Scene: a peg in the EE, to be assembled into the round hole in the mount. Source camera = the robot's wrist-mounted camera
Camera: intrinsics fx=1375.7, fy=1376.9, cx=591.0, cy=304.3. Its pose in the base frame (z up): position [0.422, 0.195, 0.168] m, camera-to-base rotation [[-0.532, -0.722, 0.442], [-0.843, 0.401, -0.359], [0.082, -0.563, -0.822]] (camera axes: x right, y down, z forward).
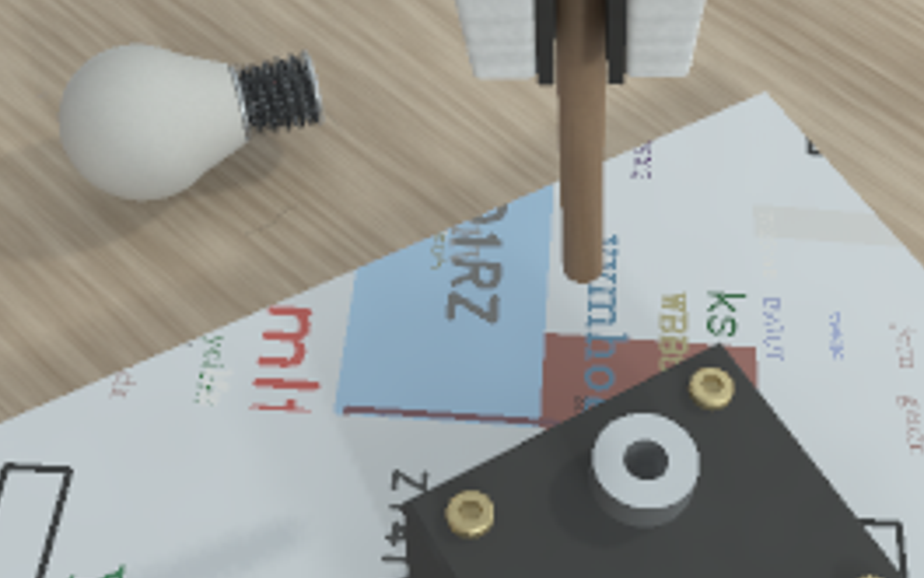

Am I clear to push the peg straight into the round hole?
No. Swing the peg's top 5° right, pivoting on its leading end. Move the peg 10.8 mm right and 18.9 mm toward the camera. Then slide it straight in.
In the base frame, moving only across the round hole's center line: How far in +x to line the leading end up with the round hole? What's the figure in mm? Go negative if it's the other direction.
-21.3
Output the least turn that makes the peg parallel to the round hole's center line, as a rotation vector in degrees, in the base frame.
[4, -3, 0]
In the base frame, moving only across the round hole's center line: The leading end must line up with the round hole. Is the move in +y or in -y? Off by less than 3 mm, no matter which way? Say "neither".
+y
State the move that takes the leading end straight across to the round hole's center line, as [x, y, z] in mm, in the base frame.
[-21.3, 4.4, 0.0]
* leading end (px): [583, 268]
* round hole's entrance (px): [646, 460]
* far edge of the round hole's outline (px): [649, 440]
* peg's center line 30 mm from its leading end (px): [581, 85]
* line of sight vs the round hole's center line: 29°
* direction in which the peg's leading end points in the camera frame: [0.00, 0.57, 0.82]
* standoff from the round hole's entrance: 7.4 mm
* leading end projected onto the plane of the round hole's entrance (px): [578, 305]
